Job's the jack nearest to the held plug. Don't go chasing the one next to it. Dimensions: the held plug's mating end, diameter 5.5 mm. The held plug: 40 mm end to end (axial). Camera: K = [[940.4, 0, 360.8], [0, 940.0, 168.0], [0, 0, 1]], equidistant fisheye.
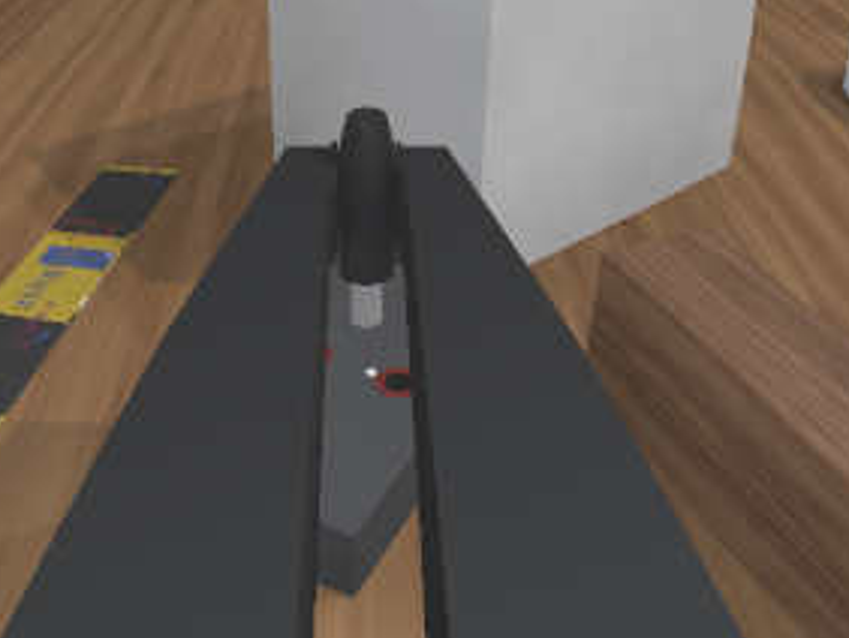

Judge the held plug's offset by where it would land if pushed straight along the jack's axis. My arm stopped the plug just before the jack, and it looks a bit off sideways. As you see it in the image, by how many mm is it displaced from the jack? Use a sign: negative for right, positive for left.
+6.0 mm
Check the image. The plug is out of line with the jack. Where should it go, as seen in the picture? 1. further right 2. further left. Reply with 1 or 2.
1
